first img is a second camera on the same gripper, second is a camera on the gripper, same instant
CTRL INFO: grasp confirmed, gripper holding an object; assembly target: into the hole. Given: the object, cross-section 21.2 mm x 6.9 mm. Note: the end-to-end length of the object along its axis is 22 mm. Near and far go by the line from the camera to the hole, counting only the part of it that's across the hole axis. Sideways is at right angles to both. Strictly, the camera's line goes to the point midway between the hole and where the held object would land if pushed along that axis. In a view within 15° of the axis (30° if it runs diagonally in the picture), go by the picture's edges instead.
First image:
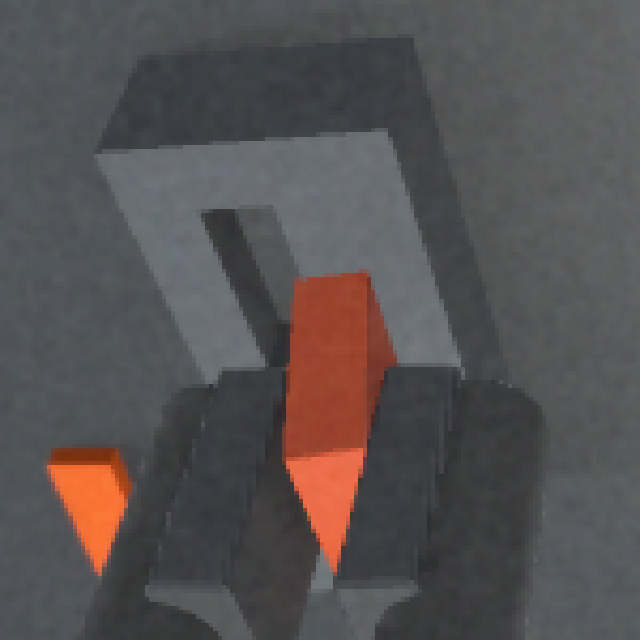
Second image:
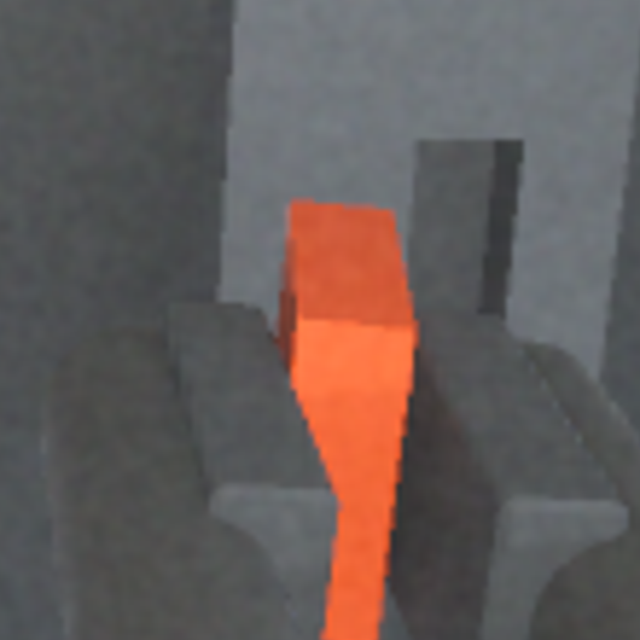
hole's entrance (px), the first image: (270, 291)
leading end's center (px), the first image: (358, 350)
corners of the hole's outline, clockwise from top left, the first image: (197, 211), (272, 205), (335, 363), (267, 368)
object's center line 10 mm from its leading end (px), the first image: (356, 426)
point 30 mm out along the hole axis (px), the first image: (201, 507)
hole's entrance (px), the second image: (457, 277)
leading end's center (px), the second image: (324, 346)
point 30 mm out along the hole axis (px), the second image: (565, 484)
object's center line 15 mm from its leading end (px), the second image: (332, 437)
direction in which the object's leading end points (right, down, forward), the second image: [0.19, -0.28, 0.94]
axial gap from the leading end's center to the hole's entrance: 10.8 mm
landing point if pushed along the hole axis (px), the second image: (301, 281)
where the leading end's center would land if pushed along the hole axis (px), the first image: (375, 279)

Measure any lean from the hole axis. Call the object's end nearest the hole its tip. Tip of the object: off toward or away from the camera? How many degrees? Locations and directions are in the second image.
Away, 7°

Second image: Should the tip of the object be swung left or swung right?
It should be swung left.

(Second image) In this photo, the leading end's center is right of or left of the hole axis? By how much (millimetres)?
left, 10.5 mm

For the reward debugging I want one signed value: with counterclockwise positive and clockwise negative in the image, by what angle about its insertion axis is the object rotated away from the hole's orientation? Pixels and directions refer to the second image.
-2°

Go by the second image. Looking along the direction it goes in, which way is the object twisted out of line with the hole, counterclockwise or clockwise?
It's twisted 2° clockwise out of line.
